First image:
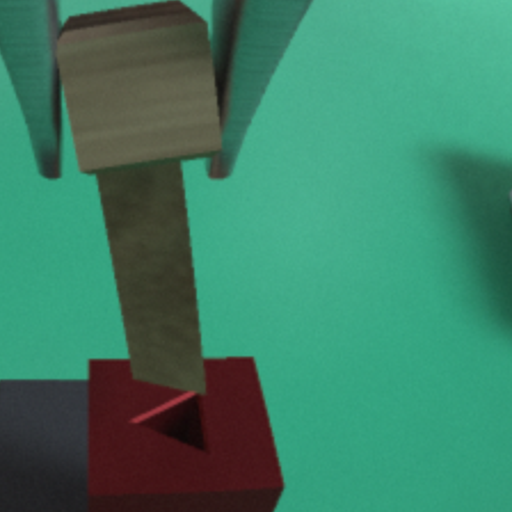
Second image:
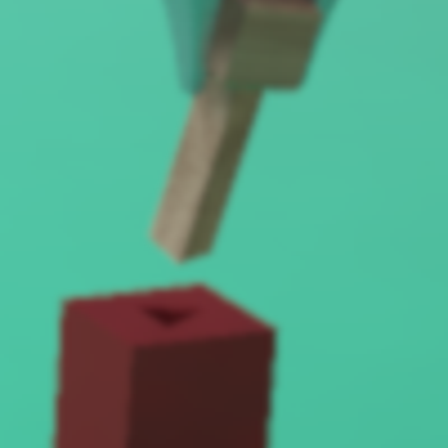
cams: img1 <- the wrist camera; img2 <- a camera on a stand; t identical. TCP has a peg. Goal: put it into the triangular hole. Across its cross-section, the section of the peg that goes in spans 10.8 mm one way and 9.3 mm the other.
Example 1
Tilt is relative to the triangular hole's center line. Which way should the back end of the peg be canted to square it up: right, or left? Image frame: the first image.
It should be canted right.
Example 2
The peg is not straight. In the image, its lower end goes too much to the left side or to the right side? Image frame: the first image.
right
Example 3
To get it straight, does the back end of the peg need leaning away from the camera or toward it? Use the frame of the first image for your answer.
Toward the camera
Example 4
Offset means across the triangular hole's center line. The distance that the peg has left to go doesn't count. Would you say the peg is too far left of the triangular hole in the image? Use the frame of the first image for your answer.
Yes
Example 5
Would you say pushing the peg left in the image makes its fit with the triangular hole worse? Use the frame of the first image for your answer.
Yes
